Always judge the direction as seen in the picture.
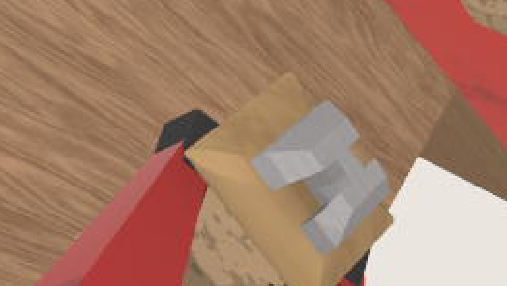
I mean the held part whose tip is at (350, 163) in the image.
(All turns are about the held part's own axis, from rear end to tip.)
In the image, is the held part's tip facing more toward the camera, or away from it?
toward
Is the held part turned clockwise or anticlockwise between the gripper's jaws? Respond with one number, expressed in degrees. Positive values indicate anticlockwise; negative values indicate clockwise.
-25
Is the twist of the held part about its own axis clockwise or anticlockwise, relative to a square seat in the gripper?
clockwise
